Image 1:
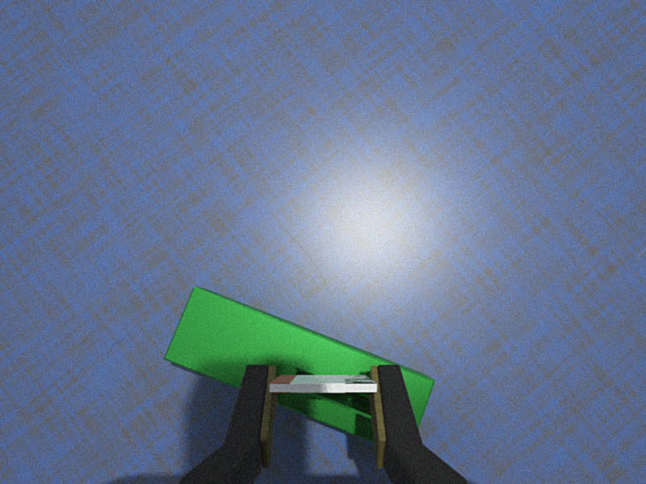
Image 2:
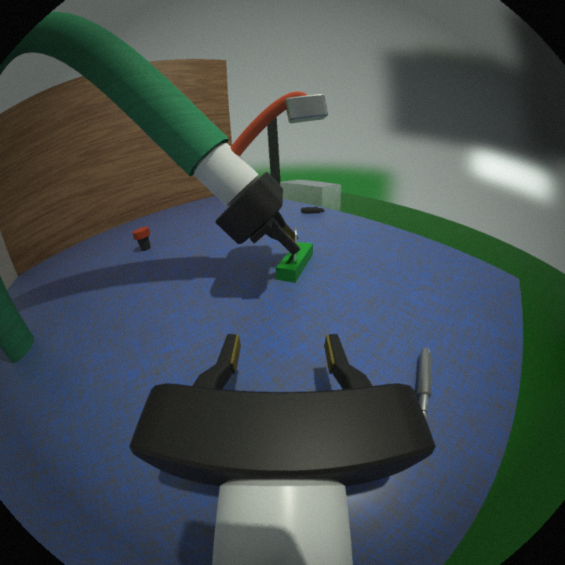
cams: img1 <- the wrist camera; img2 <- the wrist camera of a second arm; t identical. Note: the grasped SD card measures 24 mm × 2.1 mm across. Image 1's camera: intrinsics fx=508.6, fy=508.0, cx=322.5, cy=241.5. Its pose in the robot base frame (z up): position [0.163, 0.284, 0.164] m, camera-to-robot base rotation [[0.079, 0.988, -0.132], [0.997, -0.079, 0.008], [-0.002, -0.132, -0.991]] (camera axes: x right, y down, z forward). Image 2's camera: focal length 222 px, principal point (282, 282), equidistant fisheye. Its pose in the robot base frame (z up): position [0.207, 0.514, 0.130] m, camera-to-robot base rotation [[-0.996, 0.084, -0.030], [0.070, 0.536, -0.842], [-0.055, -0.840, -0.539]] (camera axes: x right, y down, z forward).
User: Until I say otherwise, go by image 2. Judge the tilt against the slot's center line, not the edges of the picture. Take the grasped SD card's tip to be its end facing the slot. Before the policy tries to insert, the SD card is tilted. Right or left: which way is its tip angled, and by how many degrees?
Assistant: Left, 4.0 degrees

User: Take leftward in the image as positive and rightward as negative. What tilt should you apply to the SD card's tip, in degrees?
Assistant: -4.0°

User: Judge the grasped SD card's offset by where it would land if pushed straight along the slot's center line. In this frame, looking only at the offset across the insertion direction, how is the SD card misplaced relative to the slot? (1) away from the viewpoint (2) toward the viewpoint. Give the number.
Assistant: 1

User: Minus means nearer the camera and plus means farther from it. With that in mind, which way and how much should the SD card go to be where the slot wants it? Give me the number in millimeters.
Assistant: -4.1 mm

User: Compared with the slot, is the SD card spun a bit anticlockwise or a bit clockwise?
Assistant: anticlockwise

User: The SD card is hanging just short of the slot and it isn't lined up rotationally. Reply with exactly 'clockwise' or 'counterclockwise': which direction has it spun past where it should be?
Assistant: counterclockwise

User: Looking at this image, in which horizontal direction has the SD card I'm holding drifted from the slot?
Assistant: To the right.

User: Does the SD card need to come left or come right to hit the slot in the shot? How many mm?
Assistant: Left, 4.3 mm
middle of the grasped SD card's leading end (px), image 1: (322, 378)
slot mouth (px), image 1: (337, 394)
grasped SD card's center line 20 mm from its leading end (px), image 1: (322, 384)
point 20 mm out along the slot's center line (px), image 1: (339, 408)
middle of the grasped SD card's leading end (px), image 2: (294, 256)
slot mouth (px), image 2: (290, 258)
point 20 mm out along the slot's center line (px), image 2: (290, 242)
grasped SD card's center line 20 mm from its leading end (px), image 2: (295, 240)
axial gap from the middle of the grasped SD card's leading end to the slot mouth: 0.2 mm
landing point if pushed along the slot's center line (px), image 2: (294, 256)
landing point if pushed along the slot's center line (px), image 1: (323, 378)

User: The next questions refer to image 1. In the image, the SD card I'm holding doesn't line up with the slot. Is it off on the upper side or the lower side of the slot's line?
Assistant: upper

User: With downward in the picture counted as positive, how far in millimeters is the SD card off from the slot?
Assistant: -4.3 mm
